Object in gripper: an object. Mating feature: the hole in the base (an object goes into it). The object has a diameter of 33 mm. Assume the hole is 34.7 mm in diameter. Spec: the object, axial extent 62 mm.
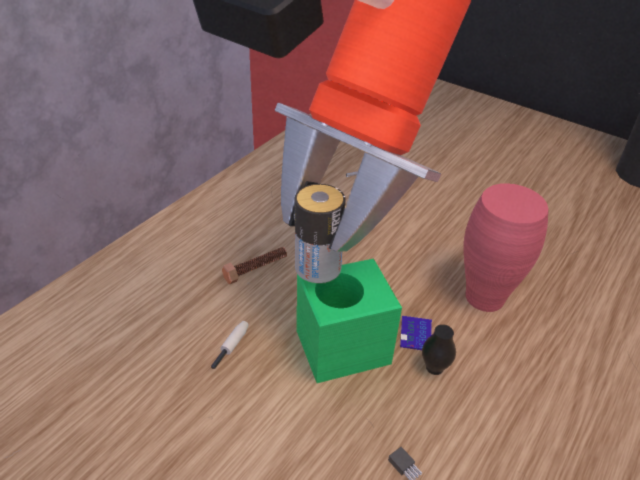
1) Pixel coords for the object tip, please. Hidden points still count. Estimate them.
(318, 267)
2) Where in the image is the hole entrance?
(339, 290)
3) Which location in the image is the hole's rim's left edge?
(315, 288)
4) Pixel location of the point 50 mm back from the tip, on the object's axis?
(319, 211)
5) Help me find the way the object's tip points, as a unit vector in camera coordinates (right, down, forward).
[-0.02, 0.76, 0.65]
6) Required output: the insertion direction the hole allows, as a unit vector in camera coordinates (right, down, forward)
[-0.03, 0.75, 0.66]
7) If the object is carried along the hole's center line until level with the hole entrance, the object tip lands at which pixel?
(317, 275)
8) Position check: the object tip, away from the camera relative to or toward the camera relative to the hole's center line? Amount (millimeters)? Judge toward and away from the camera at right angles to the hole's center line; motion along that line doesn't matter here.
away, 13 mm
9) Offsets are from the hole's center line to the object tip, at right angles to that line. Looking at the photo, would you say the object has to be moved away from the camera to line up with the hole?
No
